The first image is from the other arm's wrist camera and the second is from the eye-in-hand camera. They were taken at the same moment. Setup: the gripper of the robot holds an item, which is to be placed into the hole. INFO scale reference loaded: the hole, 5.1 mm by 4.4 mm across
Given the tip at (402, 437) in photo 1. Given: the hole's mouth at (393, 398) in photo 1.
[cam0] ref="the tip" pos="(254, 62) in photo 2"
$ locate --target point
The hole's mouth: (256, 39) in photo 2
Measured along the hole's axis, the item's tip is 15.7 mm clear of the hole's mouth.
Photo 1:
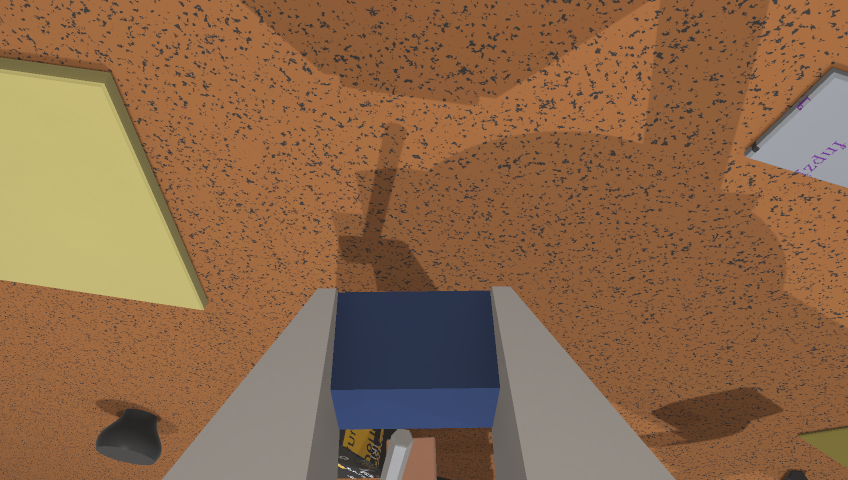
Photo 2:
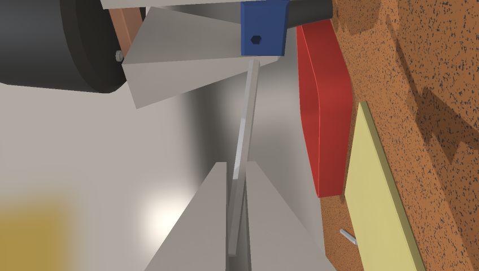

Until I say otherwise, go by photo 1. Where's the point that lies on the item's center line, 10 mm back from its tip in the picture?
(395, 460)
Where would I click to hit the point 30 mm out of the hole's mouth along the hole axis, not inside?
(397, 462)
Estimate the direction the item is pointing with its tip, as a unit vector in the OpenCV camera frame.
[0.16, -0.70, -0.70]
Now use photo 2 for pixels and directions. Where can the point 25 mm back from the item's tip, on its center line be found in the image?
(247, 116)
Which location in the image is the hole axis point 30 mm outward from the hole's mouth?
(255, 90)
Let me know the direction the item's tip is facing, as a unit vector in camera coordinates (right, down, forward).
[0.13, -0.86, 0.49]
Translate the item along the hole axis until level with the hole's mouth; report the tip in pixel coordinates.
(255, 37)
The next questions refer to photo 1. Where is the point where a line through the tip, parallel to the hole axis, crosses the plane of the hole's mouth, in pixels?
(400, 401)
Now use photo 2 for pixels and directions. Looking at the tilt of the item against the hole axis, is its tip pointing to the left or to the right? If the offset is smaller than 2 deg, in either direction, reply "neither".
right
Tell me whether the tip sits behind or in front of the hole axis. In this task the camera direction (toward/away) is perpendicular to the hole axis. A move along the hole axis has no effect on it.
in front
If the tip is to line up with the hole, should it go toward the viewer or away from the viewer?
away
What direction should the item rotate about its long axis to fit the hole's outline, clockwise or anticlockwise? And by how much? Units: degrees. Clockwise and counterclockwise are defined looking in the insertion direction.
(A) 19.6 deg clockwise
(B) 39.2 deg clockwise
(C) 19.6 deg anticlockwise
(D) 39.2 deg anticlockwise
C
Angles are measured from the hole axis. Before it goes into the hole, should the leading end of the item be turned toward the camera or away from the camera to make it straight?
away
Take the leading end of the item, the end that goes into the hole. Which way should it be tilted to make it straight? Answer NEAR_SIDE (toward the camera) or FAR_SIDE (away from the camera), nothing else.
FAR_SIDE
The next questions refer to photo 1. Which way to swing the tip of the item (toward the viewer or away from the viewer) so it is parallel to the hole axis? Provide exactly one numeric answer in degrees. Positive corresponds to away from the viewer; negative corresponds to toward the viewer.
-4.5
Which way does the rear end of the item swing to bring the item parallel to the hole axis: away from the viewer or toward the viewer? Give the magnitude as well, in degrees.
4.5 deg away
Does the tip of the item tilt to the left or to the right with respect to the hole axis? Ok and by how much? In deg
9.5 deg right
